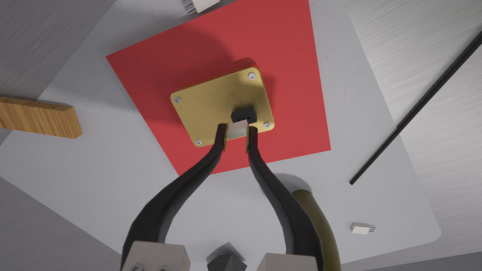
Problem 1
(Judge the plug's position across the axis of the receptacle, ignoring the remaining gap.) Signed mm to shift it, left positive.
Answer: -2 mm
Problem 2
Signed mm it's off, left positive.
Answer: 2 mm
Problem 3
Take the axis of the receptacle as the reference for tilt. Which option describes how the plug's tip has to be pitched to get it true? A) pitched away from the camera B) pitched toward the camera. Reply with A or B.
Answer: B
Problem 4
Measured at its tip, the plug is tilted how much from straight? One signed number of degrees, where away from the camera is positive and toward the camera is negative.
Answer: +7.0°
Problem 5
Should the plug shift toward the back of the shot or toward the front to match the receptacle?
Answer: Toward the front
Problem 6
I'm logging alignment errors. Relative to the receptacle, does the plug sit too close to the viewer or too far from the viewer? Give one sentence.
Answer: It sits too far from the viewer.
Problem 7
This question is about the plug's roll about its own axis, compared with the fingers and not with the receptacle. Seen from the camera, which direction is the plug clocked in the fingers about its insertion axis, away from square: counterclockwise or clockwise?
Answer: counterclockwise
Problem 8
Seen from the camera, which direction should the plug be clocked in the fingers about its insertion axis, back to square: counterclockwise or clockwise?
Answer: clockwise
